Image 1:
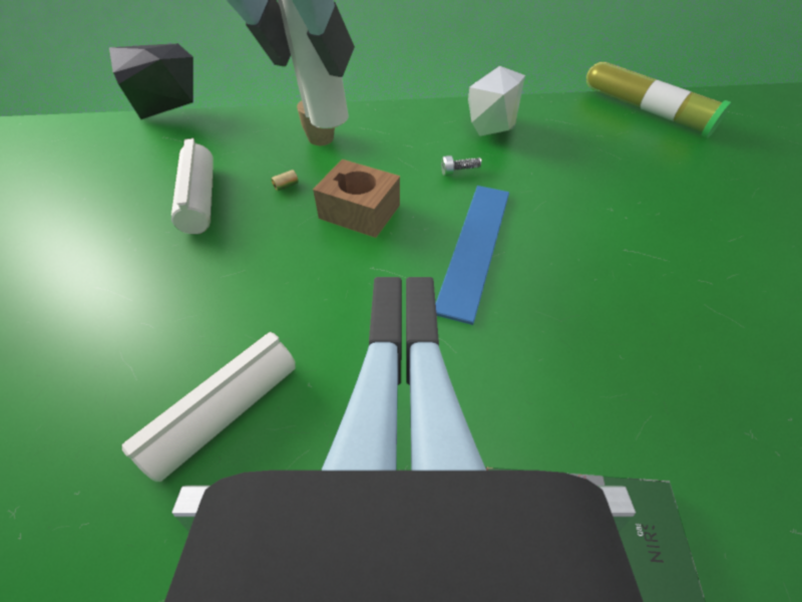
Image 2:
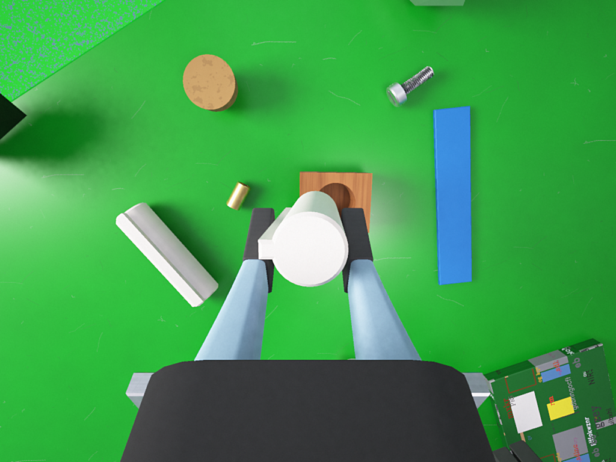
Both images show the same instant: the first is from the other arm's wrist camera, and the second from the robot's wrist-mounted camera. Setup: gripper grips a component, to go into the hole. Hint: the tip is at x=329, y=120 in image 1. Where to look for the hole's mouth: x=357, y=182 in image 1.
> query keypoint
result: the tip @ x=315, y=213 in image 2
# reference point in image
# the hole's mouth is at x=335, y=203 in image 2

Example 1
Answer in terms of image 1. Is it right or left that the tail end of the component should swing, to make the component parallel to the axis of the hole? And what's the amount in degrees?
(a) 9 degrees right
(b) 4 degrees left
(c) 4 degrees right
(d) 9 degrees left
c

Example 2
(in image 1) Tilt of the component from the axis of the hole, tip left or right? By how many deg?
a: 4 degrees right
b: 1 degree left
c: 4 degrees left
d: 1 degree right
a

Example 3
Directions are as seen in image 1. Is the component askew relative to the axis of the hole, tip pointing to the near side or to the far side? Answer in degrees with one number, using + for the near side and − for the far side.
2

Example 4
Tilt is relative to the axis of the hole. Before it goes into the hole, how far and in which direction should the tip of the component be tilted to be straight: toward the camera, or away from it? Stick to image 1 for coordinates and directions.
2° away from the camera

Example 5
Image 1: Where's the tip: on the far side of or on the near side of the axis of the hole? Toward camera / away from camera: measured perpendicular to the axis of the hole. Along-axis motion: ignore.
far side

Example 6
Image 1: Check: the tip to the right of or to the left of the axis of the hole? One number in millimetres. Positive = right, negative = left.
-13

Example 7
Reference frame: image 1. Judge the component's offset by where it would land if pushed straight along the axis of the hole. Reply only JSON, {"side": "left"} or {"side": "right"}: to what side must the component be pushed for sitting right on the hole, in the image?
{"side": "right"}
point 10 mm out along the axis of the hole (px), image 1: x=356, y=170
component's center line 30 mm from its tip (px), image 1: x=319, y=69
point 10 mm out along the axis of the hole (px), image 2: x=337, y=205
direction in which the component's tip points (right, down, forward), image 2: [0.04, -0.20, 0.98]
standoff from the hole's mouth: 42 mm
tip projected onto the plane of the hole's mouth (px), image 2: x=312, y=203
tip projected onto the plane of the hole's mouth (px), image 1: x=337, y=177
